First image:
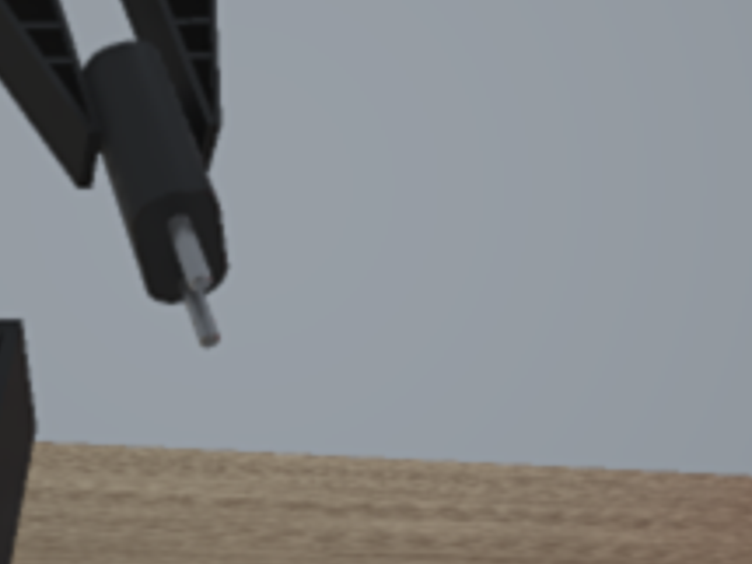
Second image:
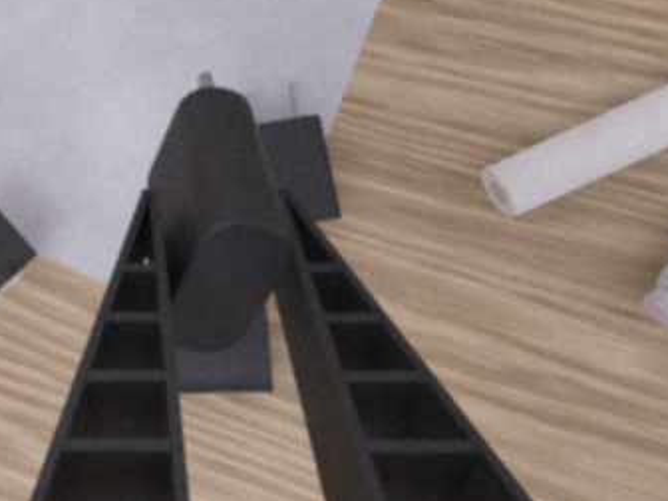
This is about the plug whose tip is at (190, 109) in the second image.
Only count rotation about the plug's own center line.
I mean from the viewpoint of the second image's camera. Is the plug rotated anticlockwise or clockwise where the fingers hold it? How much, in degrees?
Clockwise, 17°

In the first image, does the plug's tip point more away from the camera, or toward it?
Toward

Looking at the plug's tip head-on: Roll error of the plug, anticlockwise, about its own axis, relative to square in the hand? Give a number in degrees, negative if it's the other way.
+17

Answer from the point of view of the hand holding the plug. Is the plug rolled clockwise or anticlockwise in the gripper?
Clockwise

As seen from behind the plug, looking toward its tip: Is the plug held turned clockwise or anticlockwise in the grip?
Clockwise
